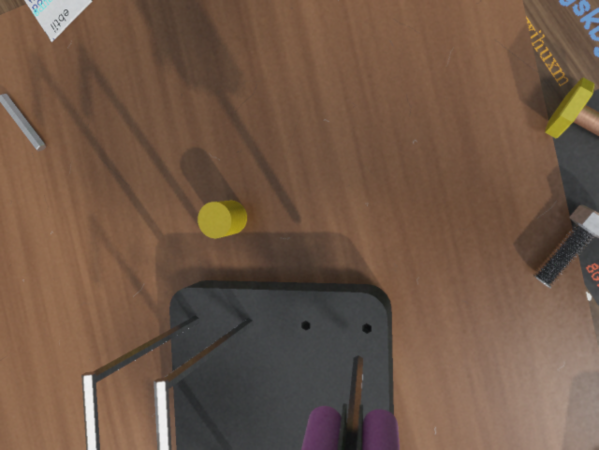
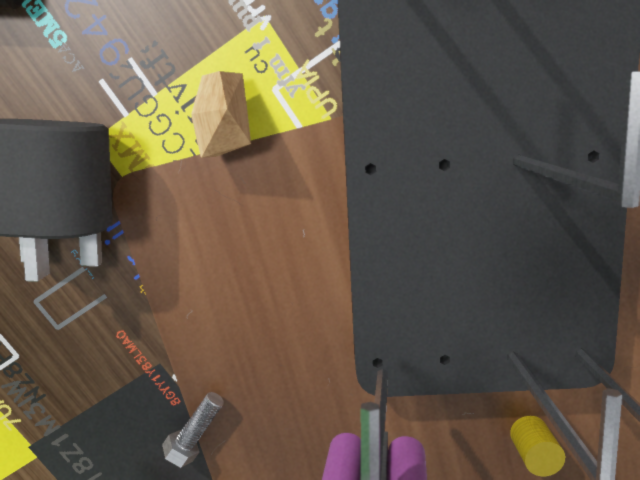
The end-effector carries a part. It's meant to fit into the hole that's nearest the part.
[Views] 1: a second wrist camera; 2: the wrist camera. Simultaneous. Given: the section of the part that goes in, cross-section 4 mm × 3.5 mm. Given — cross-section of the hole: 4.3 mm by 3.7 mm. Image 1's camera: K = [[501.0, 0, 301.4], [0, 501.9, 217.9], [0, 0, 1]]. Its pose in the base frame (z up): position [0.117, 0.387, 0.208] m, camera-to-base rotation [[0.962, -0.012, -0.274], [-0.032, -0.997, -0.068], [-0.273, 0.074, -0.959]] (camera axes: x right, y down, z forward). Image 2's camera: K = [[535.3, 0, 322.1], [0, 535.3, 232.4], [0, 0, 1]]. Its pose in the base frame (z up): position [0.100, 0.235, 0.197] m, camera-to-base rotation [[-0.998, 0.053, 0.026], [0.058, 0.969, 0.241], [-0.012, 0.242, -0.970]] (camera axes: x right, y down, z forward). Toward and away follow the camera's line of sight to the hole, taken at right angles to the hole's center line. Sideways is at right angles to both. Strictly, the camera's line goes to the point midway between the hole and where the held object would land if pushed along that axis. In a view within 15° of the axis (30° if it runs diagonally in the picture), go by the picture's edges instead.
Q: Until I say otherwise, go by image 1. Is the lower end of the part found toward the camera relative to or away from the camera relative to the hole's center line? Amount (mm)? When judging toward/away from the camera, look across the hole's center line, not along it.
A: Away, 5.5 mm
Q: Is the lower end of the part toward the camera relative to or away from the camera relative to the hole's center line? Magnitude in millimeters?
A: Away, 5.5 mm
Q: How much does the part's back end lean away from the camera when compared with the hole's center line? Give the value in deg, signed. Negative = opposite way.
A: 1
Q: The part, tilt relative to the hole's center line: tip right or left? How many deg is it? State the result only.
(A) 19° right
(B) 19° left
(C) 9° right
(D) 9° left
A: D
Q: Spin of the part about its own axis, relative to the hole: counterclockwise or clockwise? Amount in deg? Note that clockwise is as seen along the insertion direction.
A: Clockwise, 2°
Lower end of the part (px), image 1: [358, 360]
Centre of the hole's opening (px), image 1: [366, 328]
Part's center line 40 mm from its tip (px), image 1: [353, 423]
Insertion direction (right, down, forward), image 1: [0.27, -0.07, 0.96]
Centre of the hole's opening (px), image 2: [377, 362]
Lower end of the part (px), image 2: [383, 373]
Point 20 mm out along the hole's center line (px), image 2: [382, 391]
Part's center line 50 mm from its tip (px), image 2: [375, 460]
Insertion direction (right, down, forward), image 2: [0.01, -0.24, 0.97]
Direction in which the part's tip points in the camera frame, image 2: [0.14, -0.16, 0.98]
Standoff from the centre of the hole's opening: 19.1 mm
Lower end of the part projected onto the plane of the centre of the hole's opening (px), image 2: [377, 348]
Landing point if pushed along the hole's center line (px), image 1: [366, 343]
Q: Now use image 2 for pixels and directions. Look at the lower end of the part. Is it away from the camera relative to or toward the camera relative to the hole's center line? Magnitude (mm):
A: Toward, 5.9 mm
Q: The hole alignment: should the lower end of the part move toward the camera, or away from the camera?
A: Away
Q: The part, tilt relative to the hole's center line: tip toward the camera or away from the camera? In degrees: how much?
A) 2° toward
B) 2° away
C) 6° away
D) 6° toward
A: C
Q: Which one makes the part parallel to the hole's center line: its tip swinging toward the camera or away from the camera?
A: Toward
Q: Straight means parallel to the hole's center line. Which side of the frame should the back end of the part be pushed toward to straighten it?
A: Right
